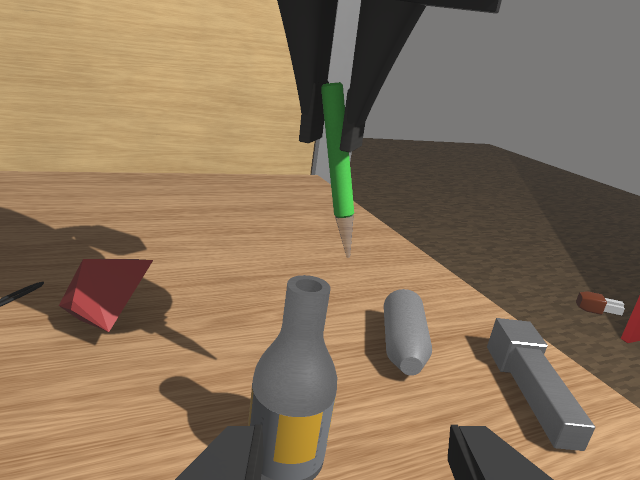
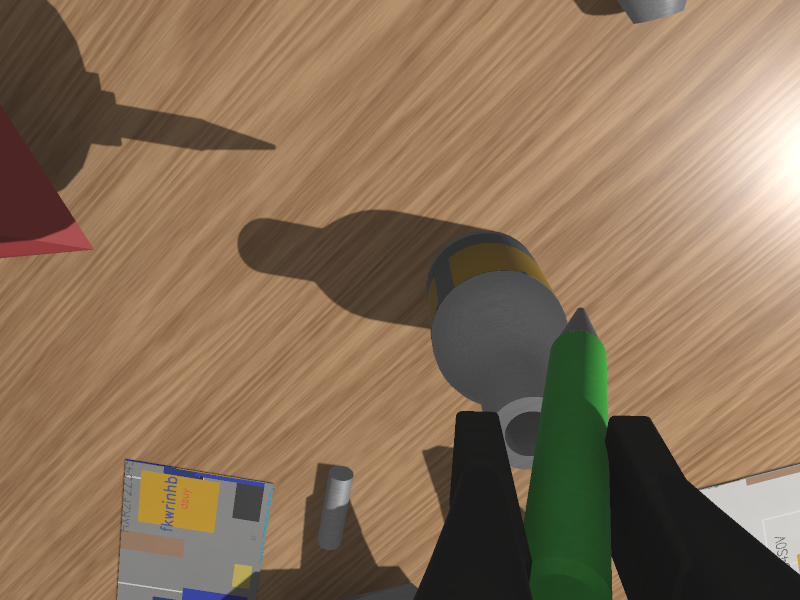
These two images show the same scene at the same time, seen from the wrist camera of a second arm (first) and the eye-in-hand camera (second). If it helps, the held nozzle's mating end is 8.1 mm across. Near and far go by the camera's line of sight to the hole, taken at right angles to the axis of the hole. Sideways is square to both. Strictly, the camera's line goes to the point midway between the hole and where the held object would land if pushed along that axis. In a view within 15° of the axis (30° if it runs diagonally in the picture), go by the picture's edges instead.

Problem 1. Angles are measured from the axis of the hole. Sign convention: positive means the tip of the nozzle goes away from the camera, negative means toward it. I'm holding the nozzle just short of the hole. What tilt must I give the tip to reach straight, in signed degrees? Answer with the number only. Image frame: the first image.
5
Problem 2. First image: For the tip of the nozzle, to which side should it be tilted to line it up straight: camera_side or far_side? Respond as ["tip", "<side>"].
["tip", "far_side"]
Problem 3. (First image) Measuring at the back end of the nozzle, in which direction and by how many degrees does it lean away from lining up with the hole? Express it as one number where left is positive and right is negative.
+14°
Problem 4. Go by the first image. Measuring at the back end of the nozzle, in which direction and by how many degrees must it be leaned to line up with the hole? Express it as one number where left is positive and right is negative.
-14°
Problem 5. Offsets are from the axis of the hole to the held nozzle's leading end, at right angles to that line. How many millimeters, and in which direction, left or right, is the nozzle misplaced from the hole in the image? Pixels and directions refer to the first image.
14.5 mm, right
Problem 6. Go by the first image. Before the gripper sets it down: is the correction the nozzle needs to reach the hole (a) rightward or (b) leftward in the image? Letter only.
b
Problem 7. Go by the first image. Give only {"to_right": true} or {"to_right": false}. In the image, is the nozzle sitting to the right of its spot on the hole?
{"to_right": true}
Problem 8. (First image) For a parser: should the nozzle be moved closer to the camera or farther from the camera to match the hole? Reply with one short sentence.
It should be moved closer to the camera.
